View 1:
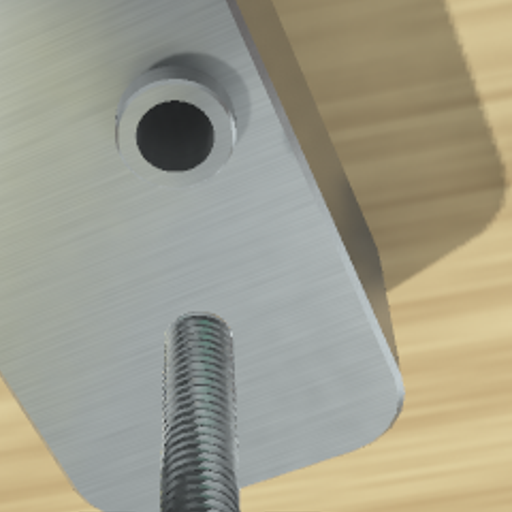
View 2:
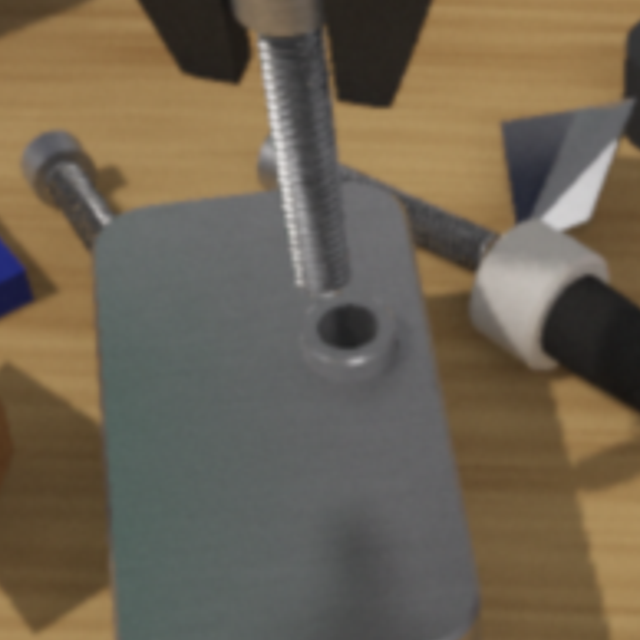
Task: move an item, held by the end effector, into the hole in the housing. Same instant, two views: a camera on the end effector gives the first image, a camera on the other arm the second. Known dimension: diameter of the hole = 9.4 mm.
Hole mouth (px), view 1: (175, 136)
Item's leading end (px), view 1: (199, 338)
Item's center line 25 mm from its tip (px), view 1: (199, 481)
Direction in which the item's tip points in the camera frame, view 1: [0.00, -0.62, 0.79]
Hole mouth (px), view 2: (348, 326)
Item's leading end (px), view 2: (323, 278)
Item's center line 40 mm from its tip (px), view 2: (288, 12)
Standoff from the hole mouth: 22 mm
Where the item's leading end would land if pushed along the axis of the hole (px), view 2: (338, 396)
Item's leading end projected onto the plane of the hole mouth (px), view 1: (198, 236)
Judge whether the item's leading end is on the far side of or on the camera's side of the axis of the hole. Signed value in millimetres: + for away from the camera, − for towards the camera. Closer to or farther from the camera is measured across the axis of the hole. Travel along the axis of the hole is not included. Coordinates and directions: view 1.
14
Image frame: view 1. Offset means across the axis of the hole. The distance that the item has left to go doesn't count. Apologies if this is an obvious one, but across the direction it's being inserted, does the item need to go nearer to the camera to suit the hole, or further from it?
nearer
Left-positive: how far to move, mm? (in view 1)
3 mm
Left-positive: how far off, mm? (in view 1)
-3 mm
